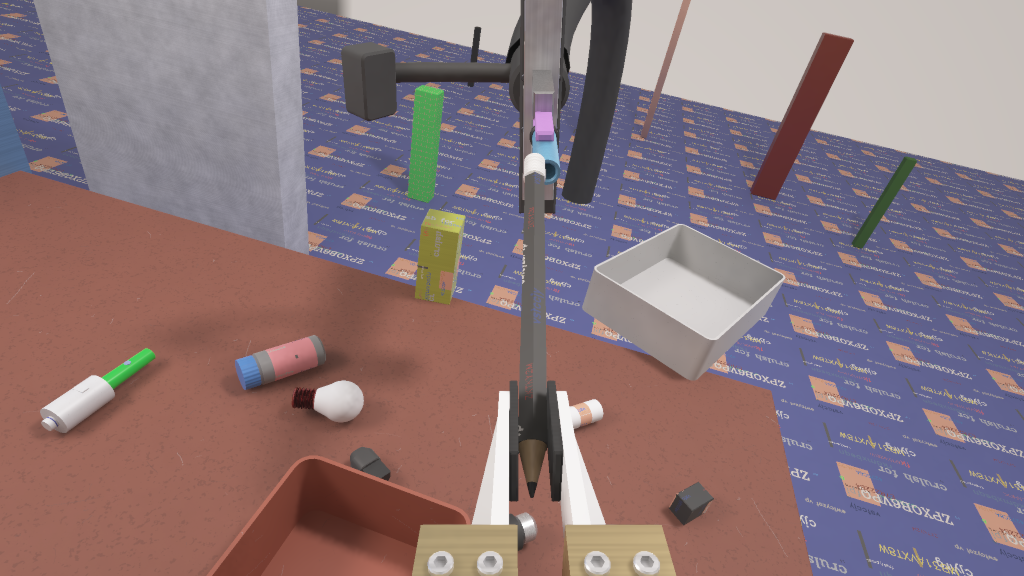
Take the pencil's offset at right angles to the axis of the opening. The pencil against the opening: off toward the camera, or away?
toward the camera
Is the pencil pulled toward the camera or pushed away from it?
pulled
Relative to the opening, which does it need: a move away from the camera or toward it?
away
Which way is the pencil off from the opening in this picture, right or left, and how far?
Left, 5.1 mm
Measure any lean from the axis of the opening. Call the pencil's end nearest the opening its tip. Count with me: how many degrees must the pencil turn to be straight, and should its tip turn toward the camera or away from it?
10 degrees, away from the camera.
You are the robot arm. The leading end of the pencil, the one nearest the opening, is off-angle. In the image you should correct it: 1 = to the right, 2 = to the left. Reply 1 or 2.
2
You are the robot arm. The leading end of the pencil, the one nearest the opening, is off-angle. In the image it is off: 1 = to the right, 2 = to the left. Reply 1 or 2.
1
